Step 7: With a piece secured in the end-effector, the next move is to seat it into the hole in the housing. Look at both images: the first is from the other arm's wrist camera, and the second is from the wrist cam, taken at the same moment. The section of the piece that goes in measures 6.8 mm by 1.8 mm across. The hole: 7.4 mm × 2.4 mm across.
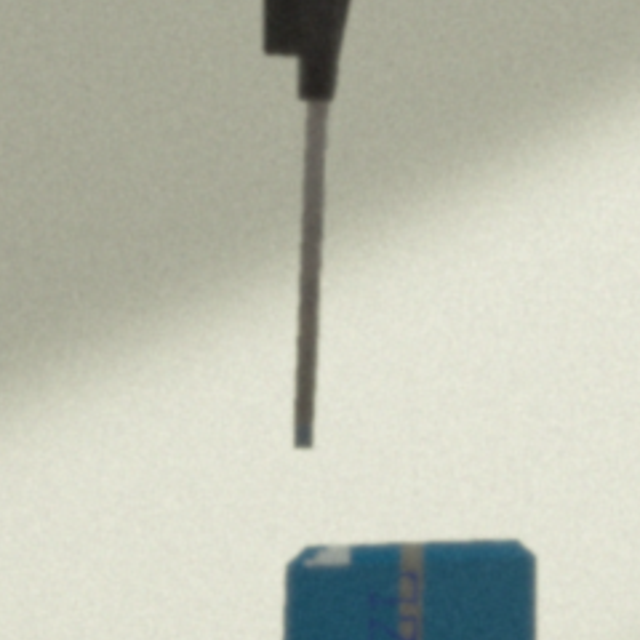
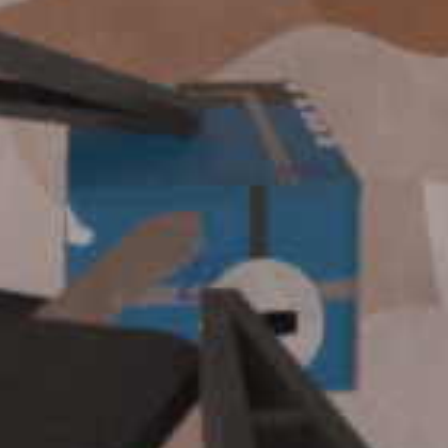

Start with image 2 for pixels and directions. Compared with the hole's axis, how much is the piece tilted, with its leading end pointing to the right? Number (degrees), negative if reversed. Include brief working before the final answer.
Leading end at (189, 221)
30 mm back along its center line: (75, 326)
If it were straight, that would be at (213, 324)
The difference has a component of 135.3 px to the left
At about 12.67 px/mm, that's 135.3 / 12.67 = 10.7 mm
Its back end leans asin(10.7 / 30) = 21° that way, so its leading end points to the right
Answer: 21

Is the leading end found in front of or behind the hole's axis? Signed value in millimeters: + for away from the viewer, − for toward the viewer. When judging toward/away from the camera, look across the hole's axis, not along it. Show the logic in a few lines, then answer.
Image 2: leading end at (189, 221), hole at (261, 323)
Image 1: leading end at (303, 446), hole at (436, 541)
Let g be the gap along the axis, d the offset away from image 2's camera, and s the offset to the right in image 2
s ≈ -4.1 mm
In image 2 it looks -11.0 mm out along the axis: 0.32 g + 0.95 d + 0.03 s = -11.0
In image 1 it looks 8.8 mm out along the axis: 1.0 g = 8.8
Solving: g = 8.8 mm, d = -14.4 mm
Answer: -14.4
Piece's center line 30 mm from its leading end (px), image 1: (317, 123)
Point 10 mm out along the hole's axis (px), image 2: (272, 358)
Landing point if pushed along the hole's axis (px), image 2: (183, 197)
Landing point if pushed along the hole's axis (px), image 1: (299, 545)
